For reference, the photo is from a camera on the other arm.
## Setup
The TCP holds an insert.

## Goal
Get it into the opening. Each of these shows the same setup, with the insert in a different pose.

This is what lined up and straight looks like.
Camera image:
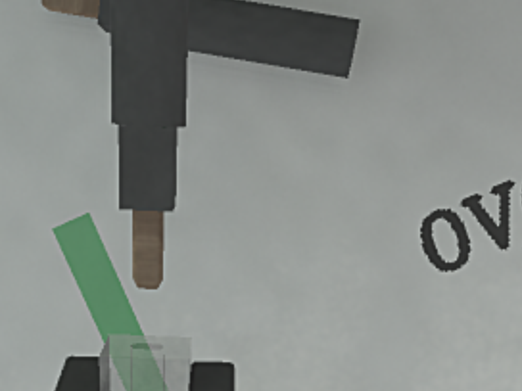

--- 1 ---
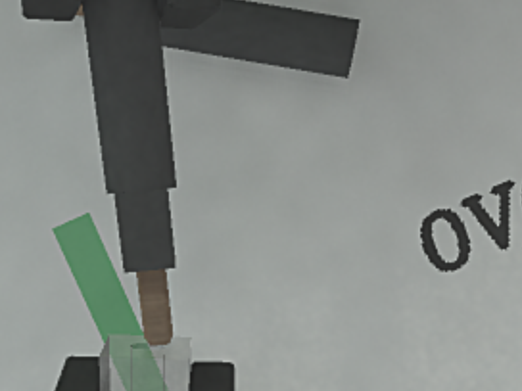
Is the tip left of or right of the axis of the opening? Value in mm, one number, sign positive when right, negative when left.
2.1
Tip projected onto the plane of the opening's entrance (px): [159, 346]
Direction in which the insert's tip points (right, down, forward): [0.09, 0.95, 0.29]

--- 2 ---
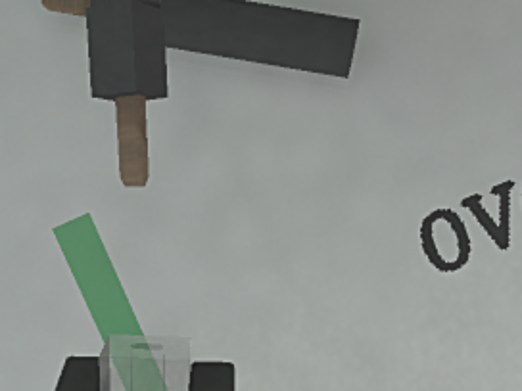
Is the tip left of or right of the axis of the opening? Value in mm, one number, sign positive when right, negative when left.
-2.1
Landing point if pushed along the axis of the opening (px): [135, 348]
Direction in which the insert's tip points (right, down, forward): [0.03, 0.97, 0.22]
